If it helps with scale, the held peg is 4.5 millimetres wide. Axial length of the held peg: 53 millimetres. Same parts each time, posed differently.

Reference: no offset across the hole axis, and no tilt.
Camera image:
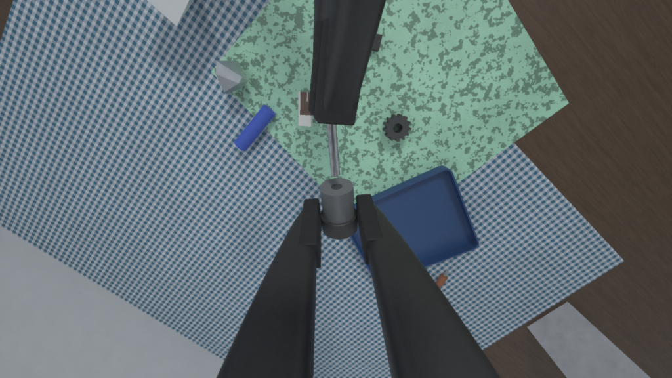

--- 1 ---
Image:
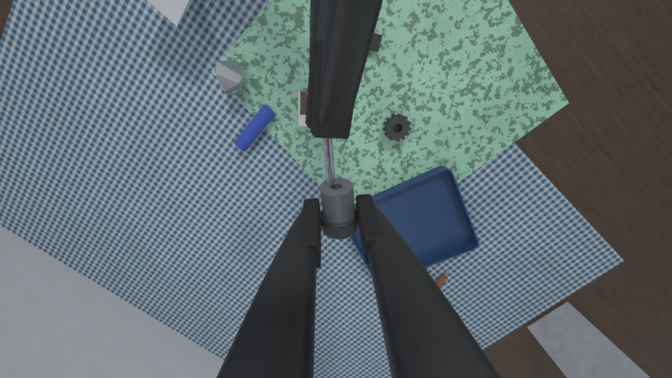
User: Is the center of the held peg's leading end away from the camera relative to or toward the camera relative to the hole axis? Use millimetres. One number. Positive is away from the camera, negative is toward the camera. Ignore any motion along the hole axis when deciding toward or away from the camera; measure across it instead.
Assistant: 2.0

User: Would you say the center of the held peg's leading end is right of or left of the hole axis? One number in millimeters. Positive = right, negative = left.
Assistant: -2.7

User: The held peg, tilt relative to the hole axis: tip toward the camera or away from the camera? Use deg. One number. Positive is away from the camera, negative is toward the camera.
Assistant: -1

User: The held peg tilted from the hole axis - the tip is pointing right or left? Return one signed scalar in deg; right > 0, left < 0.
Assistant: -1
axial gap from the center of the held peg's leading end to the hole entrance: 0.2 mm

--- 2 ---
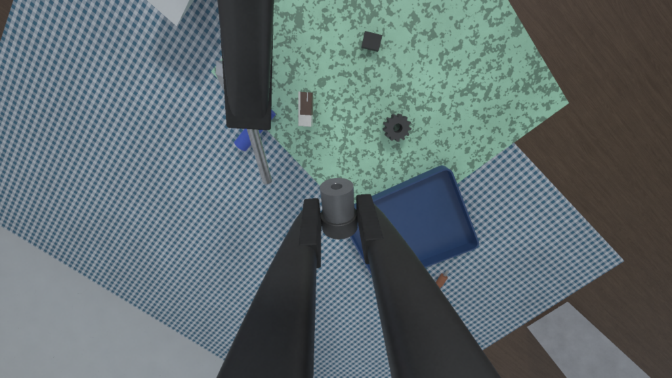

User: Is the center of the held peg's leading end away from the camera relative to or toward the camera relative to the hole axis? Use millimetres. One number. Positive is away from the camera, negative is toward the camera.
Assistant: -2.4

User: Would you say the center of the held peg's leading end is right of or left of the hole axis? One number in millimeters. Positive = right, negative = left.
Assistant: -32.7

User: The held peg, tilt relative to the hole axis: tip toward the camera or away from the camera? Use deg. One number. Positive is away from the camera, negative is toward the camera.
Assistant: -2

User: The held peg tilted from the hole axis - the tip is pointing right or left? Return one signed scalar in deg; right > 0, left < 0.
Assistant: 2
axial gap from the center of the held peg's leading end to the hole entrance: 9.7 mm

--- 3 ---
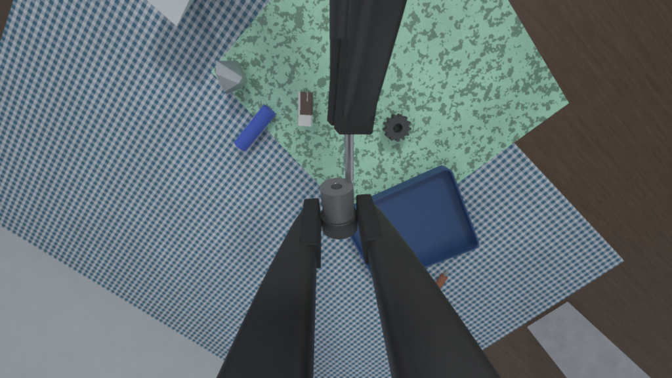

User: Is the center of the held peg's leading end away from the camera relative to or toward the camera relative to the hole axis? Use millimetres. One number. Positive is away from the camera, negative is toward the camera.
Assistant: 4.8

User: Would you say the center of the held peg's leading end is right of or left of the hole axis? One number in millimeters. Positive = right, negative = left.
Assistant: 6.9

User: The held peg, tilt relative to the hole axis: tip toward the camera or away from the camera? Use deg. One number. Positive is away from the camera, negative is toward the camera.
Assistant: 0

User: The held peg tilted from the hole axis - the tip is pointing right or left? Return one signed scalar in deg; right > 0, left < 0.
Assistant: -2
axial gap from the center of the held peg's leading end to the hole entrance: 0.2 mm

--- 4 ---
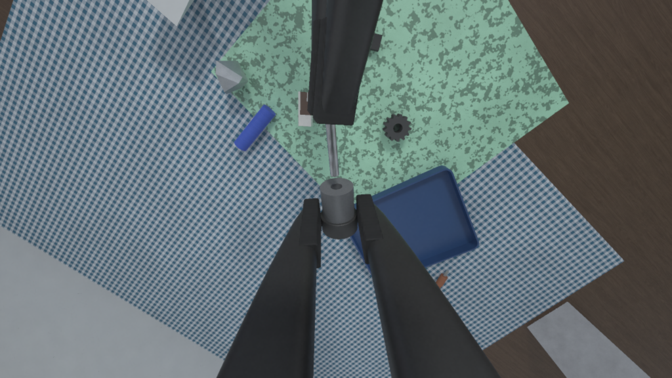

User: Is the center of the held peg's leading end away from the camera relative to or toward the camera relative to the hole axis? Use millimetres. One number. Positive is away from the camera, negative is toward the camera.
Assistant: -0.4

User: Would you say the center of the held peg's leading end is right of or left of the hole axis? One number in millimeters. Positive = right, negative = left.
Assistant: -0.4

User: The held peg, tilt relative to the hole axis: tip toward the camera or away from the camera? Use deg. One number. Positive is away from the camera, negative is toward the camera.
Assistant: 0

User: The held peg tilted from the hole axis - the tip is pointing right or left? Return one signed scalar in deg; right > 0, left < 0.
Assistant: 0
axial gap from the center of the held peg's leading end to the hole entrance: 6.8 mm

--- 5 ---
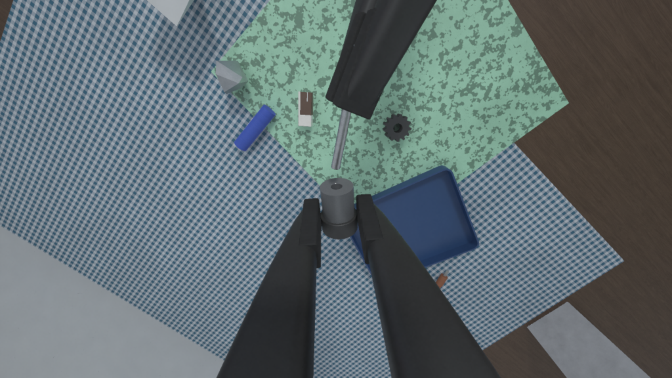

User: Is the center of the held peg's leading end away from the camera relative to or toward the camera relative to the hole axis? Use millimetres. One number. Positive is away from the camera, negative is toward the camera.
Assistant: -0.2

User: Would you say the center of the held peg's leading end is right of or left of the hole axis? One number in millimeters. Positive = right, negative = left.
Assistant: 0.2

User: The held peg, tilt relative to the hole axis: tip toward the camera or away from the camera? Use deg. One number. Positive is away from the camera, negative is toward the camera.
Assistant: -5

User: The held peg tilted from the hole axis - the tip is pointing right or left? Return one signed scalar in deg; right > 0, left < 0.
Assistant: -15
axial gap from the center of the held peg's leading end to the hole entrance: 10.5 mm
